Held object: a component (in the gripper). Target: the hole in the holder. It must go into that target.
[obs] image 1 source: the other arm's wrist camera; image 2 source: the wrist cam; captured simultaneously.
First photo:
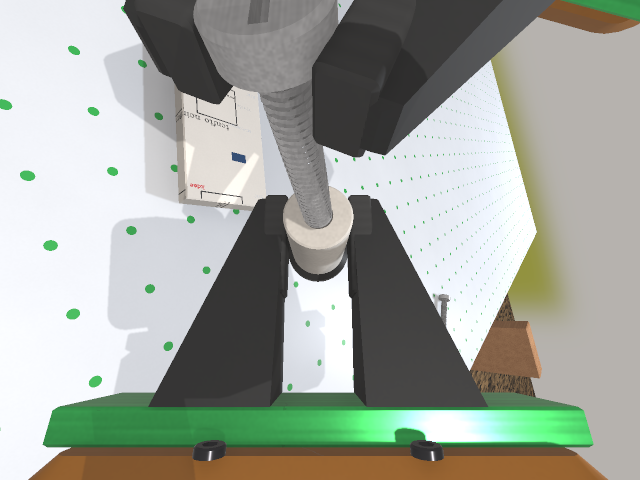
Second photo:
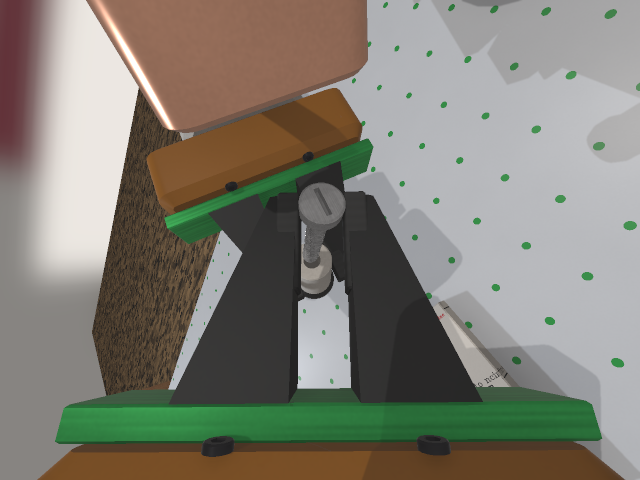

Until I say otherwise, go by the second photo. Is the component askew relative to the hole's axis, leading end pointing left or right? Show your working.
Leading end at (310, 255)
30 mm back along its center line: (318, 219)
If it were straight, that would be at (305, 219)
The difference has a component of 12.9 px right
At about 3.71 px/mm, that's 12.9 / 3.71 = 3.5 mm
Its tail end leans asin(3.5 / 30) = 7° that way, so its leading end points left
Answer: Left

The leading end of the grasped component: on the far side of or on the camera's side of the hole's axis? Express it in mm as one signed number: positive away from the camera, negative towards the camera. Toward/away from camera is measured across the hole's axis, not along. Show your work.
The second photo: leading end at (310, 255), hole at (311, 260)
The first photo: leading end at (317, 215), hole at (318, 214)
Let g be the gap along the axis, d the offset away from the second photo's camera, and s the offset to the right in the second photo
s ≈ -0.3 mm
In the second photo it looks 2.0 mm out along the axis: 0.3 g + 0.95 d = 2.0
In the first photo it looks -0.1 mm out along the axis: 0.39 g - 0.88 d + 0.27 s = -0.1
Solving: g = 2.7 mm, d = 1.2 mm
Answer: +1.2
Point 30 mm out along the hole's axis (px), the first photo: (318, 111)
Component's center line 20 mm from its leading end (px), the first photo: (302, 153)
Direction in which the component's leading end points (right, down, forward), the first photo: [0.11, 0.37, 0.92]
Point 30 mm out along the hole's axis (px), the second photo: (307, 227)
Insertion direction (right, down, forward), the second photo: [0.02, 0.38, 0.92]
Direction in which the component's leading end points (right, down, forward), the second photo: [-0.10, 0.38, 0.92]
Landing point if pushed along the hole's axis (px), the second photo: (310, 257)
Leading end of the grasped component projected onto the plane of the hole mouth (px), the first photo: (318, 220)

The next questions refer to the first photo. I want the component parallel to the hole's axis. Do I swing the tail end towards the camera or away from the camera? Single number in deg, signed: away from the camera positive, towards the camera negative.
-3

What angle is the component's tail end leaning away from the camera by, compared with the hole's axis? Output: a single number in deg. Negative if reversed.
+3
